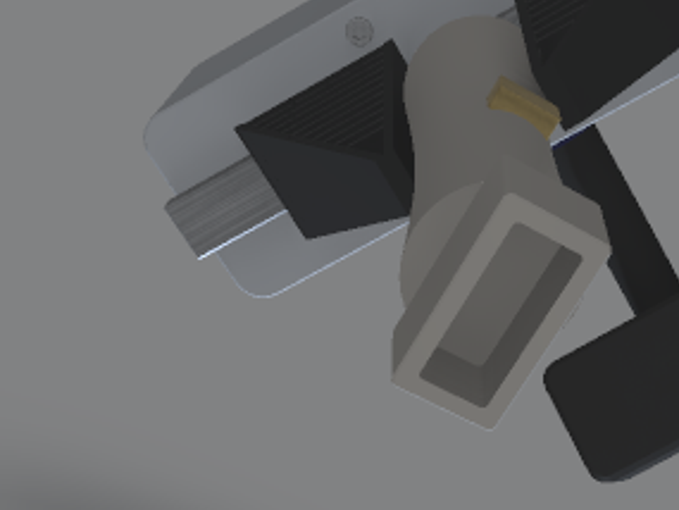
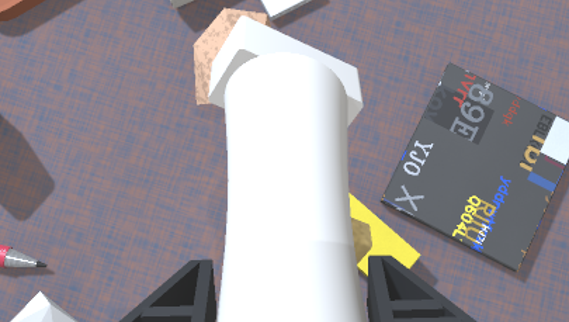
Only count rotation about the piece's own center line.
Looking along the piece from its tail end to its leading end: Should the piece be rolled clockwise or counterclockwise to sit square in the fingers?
counterclockwise

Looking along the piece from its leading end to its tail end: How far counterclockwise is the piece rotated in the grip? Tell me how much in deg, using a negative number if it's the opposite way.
+30

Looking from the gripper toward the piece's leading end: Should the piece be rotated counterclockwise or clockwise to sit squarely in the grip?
counterclockwise

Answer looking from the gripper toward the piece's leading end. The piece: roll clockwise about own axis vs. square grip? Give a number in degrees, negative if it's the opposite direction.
+30
